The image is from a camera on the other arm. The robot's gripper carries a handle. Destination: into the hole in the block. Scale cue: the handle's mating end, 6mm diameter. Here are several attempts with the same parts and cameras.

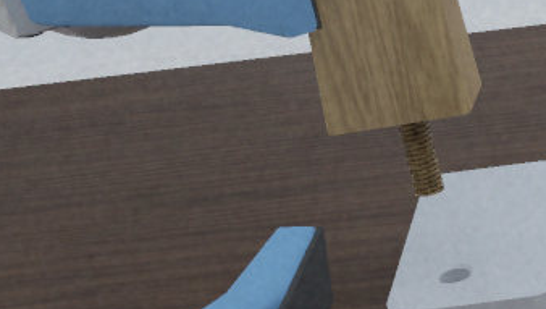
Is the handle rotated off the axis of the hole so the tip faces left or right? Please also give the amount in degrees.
Right, 1°

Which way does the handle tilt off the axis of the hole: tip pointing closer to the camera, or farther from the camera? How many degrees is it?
Closer, 5°

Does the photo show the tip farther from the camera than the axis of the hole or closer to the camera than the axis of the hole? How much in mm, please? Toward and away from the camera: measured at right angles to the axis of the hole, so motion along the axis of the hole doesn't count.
Farther, 1.0 mm

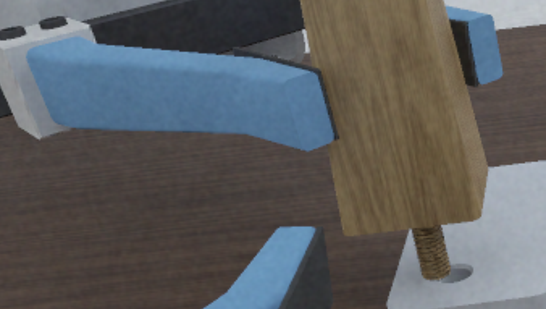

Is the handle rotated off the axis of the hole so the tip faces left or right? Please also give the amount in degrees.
Left, 1°

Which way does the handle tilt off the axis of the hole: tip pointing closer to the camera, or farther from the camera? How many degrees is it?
Farther, 1°

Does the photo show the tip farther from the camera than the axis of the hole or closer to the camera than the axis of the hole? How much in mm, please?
Farther, 1.2 mm
